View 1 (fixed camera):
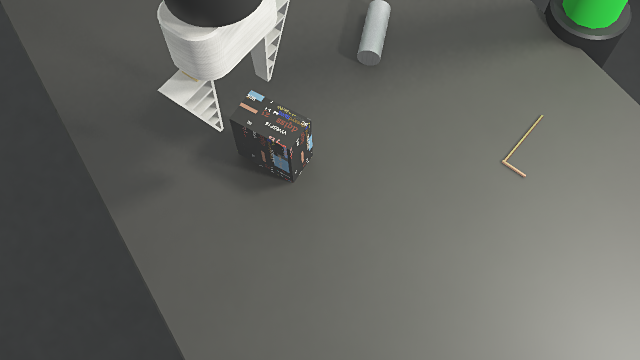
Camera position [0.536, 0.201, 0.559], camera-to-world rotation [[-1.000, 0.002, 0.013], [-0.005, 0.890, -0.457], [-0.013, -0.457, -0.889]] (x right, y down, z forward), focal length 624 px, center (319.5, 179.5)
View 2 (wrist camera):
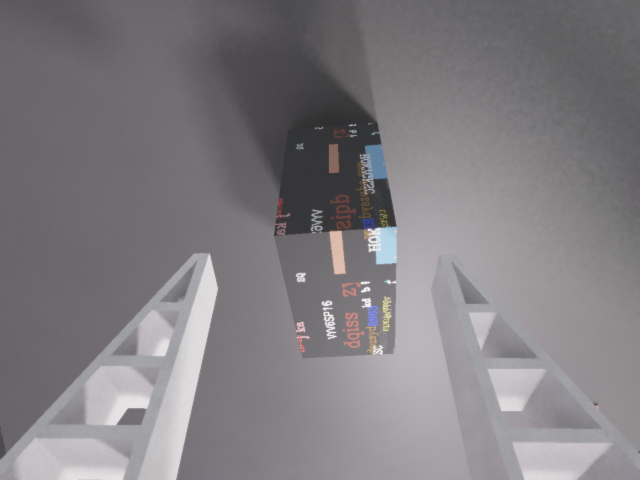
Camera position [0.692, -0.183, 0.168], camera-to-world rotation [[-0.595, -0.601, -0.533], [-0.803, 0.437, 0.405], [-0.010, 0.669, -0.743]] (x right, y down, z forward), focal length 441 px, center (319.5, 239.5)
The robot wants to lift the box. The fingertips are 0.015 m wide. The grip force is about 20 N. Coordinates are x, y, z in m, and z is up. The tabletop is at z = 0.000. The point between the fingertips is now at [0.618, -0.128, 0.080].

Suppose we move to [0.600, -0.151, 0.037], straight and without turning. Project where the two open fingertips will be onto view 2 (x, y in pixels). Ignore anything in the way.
[317, 188] and [494, 189]

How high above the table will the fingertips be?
0.037 m

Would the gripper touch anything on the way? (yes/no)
yes

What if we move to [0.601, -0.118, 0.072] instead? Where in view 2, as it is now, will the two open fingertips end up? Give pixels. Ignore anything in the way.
[232, 295] and [425, 296]
